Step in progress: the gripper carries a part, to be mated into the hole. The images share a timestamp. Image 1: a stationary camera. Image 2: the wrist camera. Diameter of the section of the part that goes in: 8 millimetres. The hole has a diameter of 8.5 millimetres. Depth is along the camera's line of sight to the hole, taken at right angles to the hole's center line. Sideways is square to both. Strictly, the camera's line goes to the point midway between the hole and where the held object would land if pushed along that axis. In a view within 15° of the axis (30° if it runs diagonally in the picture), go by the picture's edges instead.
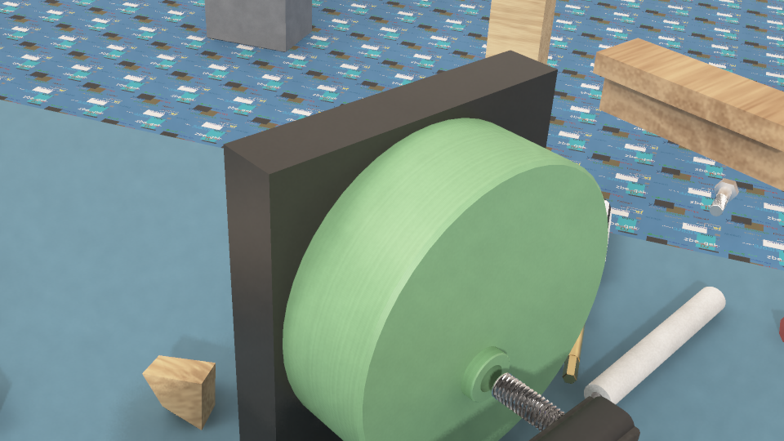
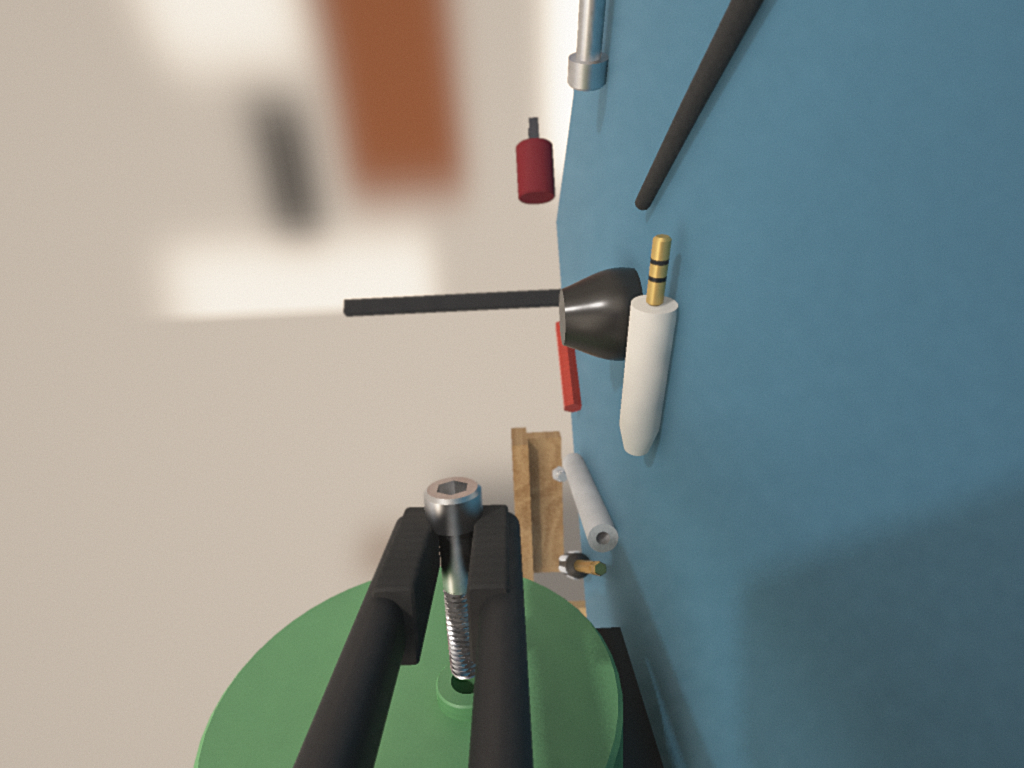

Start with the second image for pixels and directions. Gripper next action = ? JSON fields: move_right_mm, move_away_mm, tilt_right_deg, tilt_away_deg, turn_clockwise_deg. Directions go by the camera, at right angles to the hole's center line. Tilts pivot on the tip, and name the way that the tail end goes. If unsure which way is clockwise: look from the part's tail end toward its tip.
{"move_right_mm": 0.1, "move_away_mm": -0.1, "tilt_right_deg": 0, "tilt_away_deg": 0, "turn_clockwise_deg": 0}
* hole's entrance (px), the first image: (491,378)
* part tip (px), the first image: (500,384)
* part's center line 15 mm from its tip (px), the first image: (543,415)
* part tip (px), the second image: (467,667)
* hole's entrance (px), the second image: (468,679)
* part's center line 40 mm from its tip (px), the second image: (454,513)
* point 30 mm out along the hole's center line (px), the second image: (459,567)
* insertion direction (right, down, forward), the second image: [0.05, 0.97, 0.24]
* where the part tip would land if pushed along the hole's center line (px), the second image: (468,679)
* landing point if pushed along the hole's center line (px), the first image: (491,378)
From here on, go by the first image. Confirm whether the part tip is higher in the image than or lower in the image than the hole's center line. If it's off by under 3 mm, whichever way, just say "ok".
ok
